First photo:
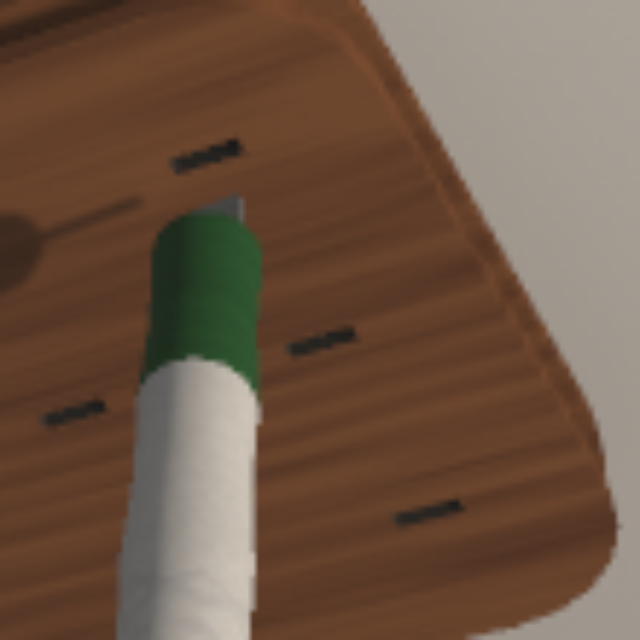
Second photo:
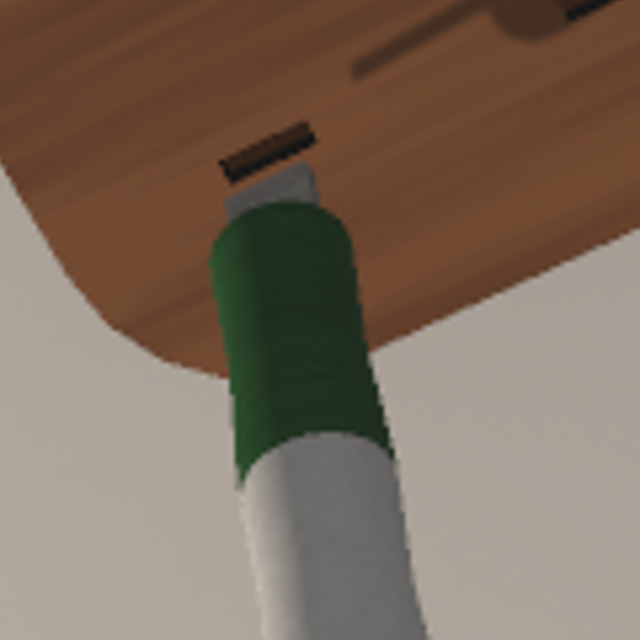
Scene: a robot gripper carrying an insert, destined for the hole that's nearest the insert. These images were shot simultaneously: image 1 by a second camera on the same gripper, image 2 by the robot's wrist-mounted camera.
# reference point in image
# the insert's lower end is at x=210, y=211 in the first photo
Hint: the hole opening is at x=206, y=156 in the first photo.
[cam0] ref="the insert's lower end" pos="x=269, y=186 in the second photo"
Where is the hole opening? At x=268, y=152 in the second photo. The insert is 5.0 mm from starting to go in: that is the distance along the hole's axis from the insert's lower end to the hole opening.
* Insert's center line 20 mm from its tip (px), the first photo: x=198, y=384
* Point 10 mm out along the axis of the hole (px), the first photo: x=211, y=265
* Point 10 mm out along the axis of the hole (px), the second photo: x=272, y=225
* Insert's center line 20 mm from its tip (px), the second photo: x=313, y=452
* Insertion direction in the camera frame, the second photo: [-0.08, -0.51, 0.86]
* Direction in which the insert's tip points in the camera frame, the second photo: [-0.14, -0.70, 0.70]
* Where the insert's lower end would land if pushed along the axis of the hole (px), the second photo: x=267, y=150
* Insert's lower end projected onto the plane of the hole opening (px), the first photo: x=207, y=157
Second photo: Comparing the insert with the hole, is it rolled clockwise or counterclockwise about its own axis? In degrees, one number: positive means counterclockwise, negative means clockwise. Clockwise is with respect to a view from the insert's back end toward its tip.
3
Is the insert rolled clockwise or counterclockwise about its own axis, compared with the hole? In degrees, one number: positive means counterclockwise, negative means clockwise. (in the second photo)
3
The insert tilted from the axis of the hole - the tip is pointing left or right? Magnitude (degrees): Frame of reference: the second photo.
3° left
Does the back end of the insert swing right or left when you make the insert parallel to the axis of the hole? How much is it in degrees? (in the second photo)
3° left
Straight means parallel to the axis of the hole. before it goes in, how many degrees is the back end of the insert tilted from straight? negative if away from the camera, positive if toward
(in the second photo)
-15°
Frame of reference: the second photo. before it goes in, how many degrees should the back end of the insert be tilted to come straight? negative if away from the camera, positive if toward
+15°
